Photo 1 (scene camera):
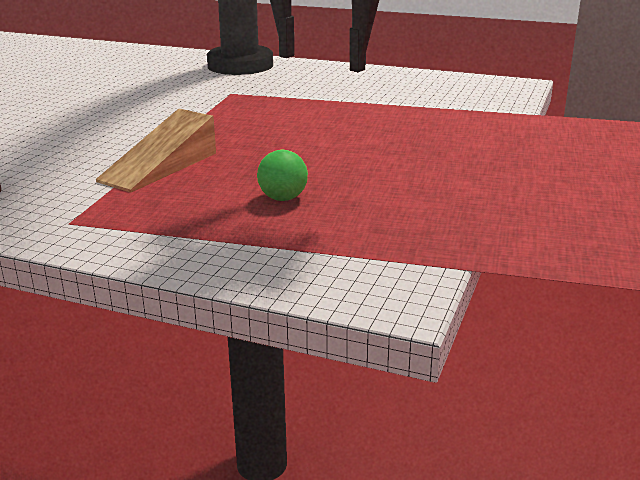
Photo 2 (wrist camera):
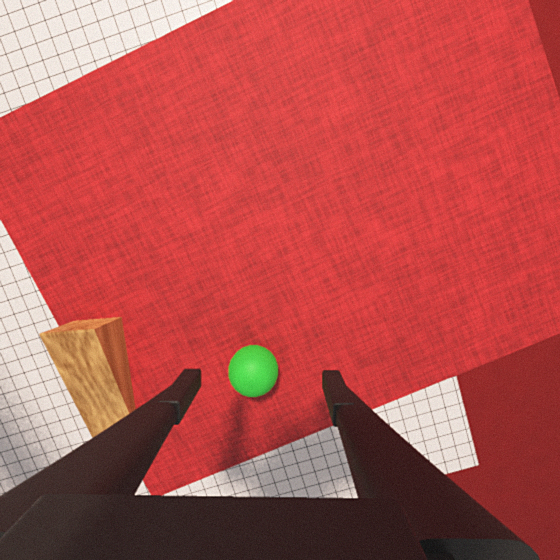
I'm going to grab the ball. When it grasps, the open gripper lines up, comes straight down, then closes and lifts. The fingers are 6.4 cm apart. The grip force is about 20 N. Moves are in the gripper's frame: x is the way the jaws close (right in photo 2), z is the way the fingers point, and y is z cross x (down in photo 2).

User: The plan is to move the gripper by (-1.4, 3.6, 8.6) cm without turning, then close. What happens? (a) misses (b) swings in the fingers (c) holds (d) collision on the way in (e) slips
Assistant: c

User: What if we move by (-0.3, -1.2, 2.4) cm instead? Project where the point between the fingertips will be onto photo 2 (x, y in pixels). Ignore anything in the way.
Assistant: (259, 342)

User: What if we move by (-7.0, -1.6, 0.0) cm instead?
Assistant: (129, 347)
